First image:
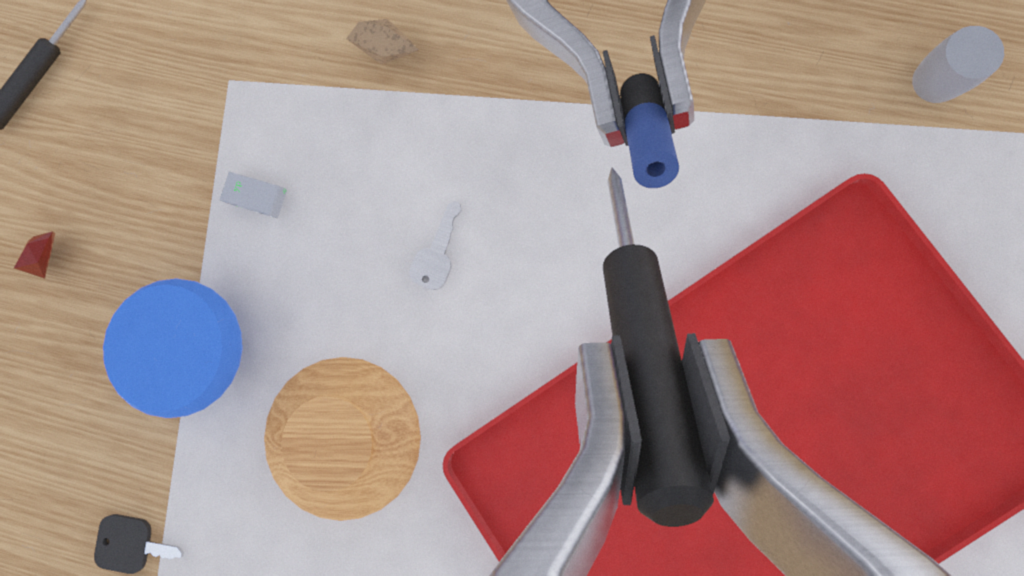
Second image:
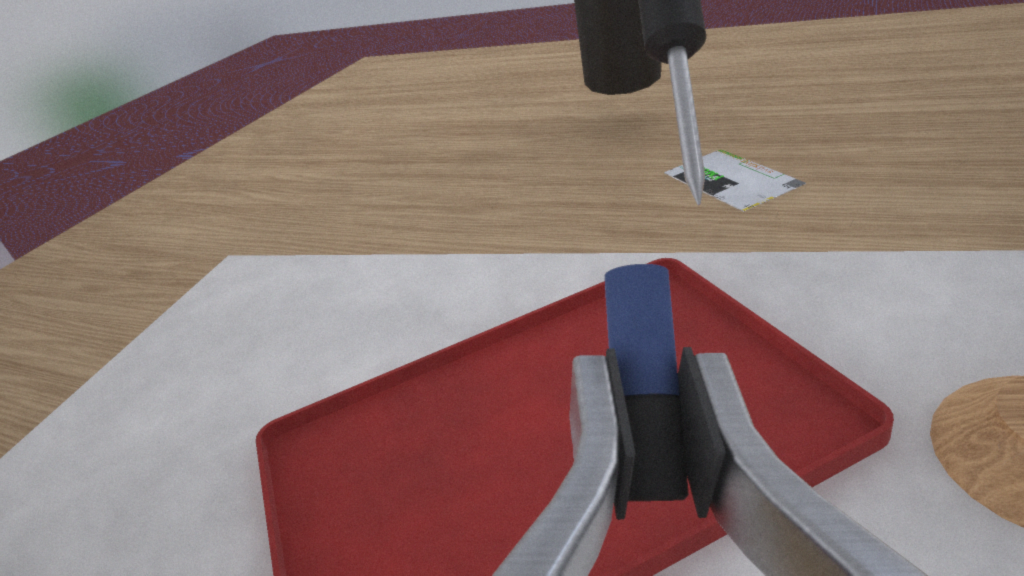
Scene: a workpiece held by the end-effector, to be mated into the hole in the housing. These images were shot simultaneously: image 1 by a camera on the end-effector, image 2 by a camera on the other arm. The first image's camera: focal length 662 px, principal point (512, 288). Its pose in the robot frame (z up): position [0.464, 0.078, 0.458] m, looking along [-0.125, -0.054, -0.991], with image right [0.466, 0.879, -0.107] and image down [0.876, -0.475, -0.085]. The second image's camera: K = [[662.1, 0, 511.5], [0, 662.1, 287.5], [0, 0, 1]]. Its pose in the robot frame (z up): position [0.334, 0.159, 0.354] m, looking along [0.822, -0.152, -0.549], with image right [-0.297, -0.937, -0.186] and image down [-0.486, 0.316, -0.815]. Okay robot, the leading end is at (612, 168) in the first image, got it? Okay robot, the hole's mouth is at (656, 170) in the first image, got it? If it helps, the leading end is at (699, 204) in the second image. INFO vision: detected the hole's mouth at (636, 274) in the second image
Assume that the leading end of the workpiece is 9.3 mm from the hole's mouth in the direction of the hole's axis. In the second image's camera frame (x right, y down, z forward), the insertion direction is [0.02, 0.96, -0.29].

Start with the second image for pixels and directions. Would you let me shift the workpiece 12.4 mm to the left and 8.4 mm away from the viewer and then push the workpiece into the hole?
Yes. It's already straight, so go ahead.
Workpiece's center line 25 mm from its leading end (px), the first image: (624, 235)
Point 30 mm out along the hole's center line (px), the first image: (672, 247)
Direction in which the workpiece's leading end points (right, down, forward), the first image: [-0.01, -0.72, 0.69]
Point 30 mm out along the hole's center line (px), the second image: (625, 134)
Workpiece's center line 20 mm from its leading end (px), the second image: (684, 107)
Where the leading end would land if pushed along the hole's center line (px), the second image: (704, 253)
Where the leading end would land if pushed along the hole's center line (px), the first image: (609, 146)
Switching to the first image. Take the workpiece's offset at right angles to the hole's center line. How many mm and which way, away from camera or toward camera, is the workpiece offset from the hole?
10.4 mm toward the camera.
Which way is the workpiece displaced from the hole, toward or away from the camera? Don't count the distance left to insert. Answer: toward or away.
toward
